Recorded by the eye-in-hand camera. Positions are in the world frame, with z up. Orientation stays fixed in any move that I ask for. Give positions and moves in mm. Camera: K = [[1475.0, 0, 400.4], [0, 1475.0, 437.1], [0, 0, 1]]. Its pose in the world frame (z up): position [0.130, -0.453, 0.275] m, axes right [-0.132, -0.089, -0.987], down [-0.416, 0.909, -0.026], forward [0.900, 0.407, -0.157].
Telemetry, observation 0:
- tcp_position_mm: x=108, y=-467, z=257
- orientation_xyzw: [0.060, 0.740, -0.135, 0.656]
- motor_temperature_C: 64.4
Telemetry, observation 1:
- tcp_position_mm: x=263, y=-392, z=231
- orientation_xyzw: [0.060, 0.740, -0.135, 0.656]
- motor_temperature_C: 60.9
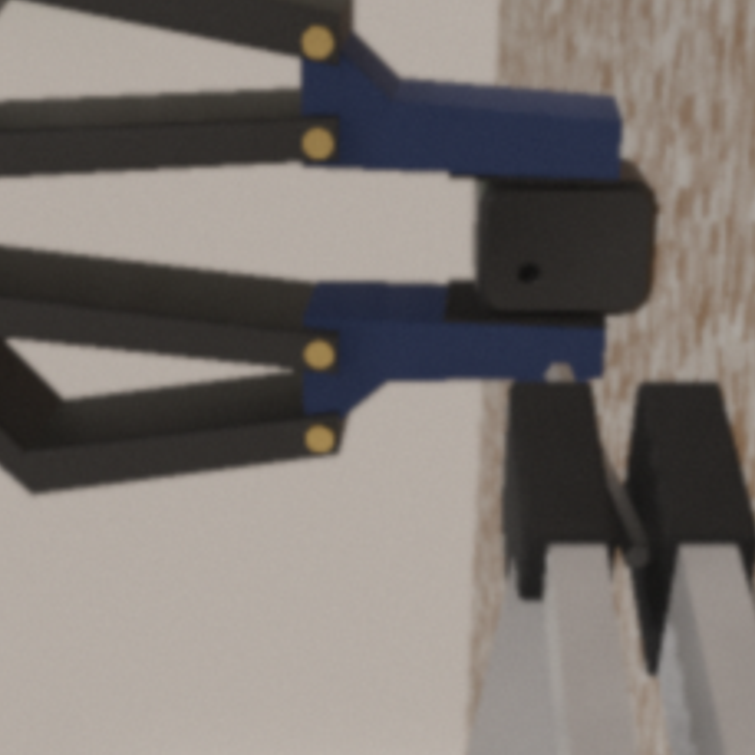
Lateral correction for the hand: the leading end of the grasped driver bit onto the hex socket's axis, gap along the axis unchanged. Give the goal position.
x=263, y=-382, z=227
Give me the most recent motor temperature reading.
60.9 C
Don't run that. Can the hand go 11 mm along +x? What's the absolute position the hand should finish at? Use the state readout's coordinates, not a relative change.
x=274, y=-392, z=231
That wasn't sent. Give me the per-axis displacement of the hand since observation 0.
x=155, y=75, z=-26
